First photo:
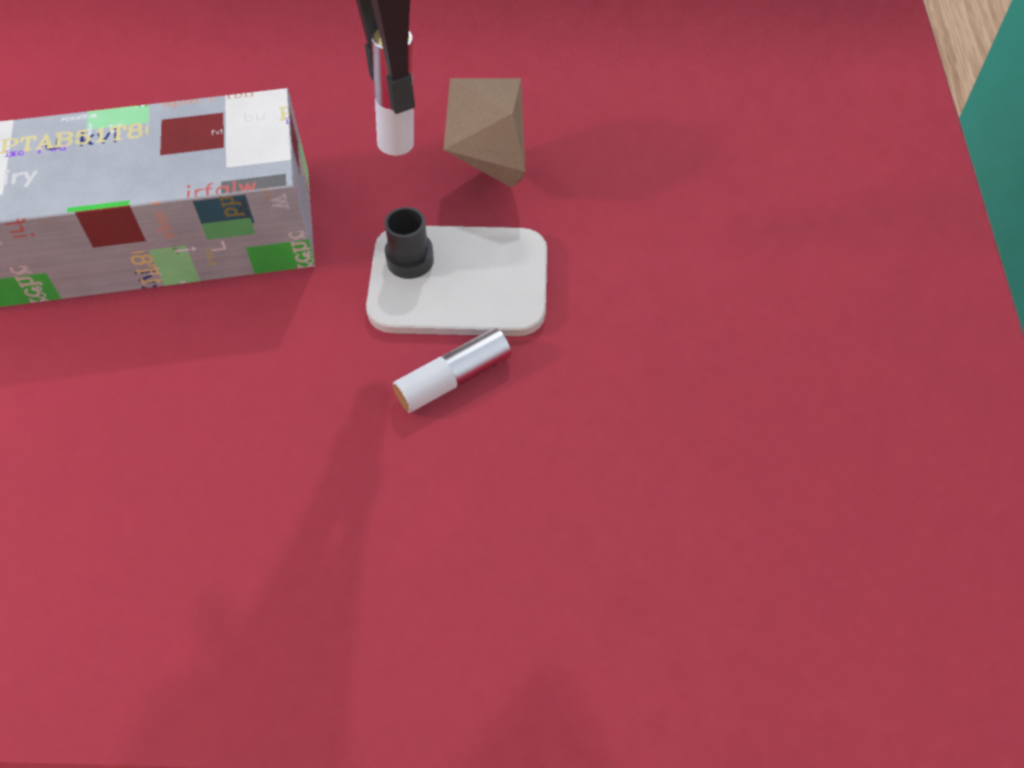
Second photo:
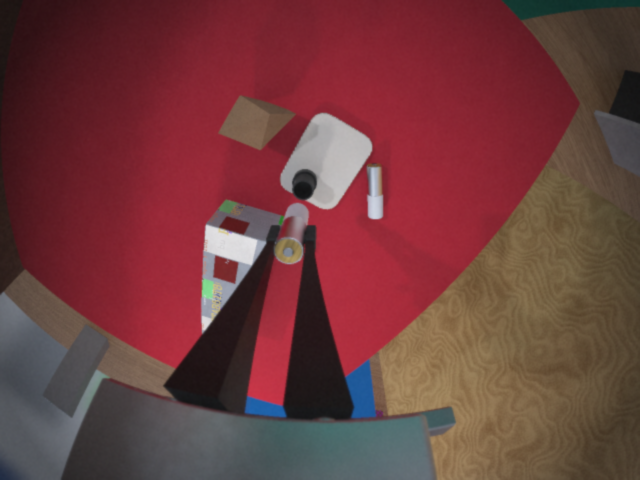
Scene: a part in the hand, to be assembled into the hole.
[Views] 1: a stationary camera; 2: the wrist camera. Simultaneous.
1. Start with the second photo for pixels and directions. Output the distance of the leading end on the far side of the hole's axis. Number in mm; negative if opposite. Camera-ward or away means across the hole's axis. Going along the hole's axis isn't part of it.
-1
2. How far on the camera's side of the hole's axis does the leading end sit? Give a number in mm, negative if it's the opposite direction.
1
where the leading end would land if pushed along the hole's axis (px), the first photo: [406, 221]
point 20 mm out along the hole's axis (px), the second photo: [300, 199]
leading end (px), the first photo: [395, 143]
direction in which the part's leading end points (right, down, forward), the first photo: [-0.07, 0.58, 0.82]
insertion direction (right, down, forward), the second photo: [0.02, -0.52, 0.85]
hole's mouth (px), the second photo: [302, 190]
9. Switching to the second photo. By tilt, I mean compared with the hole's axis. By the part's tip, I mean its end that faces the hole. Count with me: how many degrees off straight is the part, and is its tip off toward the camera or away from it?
5 degrees, away from the camera.
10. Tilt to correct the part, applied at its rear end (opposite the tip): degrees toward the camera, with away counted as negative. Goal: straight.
-5°
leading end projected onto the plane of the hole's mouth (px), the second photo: [302, 189]
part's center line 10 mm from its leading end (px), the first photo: [394, 123]
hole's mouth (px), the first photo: [404, 221]
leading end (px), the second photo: [297, 213]
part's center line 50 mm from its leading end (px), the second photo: [288, 251]
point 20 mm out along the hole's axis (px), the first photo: [399, 189]
